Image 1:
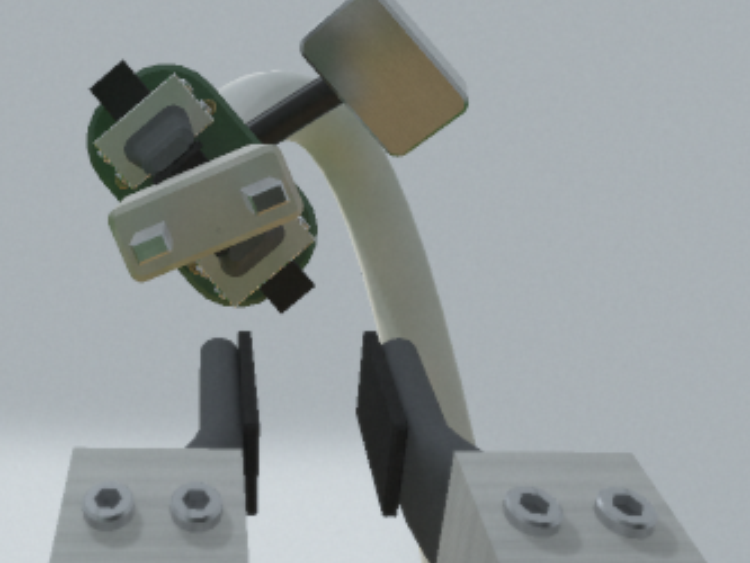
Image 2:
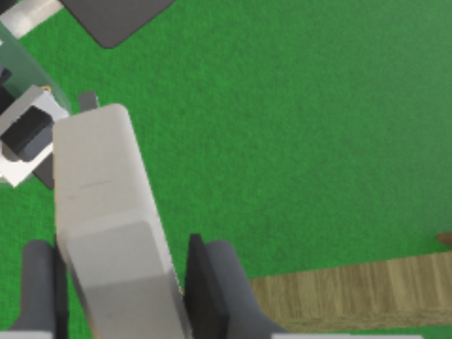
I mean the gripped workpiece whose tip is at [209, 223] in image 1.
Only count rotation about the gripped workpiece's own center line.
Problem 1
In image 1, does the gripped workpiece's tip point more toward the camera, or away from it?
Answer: Toward
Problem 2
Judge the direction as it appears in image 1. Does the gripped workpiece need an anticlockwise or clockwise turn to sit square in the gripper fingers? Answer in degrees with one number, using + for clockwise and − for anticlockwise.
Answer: -18
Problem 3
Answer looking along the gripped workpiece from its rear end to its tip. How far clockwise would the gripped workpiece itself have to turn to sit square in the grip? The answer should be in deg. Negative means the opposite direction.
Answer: 18
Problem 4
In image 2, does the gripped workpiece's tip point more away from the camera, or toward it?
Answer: Away
